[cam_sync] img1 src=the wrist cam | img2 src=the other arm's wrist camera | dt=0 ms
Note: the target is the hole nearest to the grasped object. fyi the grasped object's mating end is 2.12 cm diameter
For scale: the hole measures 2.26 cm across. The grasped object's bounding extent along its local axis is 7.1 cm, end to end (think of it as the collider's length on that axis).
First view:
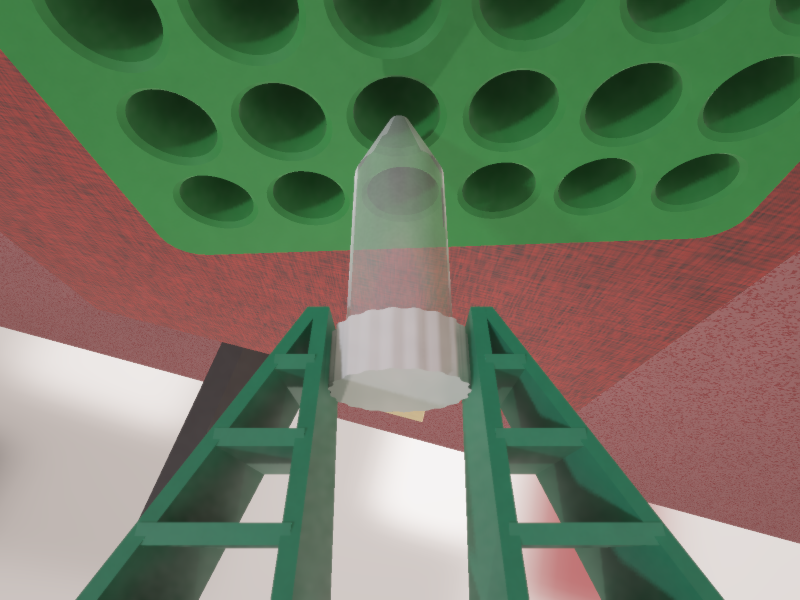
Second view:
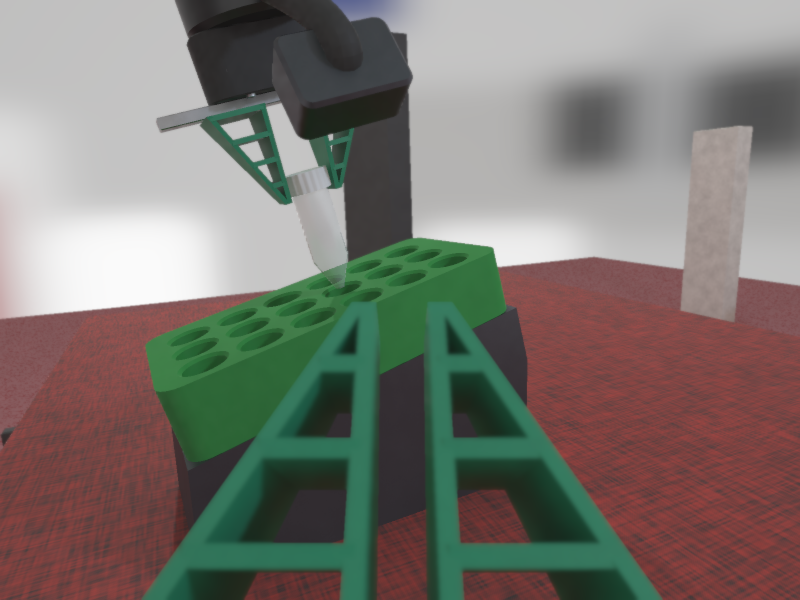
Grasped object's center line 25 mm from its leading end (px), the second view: (327, 248)
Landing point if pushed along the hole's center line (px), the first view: (399, 120)
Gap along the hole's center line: 1.2 mm
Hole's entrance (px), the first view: (396, 119)
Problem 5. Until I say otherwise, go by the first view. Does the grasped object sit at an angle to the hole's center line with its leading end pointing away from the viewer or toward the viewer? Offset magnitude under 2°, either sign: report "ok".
ok
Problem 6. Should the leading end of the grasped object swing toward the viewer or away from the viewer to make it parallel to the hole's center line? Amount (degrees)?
Toward, 0.2°
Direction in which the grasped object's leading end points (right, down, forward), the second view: [0.26, 0.91, 0.31]
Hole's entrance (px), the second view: (341, 288)
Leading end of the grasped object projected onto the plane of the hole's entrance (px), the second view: (340, 289)
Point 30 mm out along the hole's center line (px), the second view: (327, 242)
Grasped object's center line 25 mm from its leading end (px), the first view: (399, 199)
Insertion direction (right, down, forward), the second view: [0.26, 0.92, 0.31]
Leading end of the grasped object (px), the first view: (399, 123)
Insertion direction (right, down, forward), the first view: [0.00, -0.88, 0.47]
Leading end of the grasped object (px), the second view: (340, 287)
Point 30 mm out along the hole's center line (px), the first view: (396, 211)
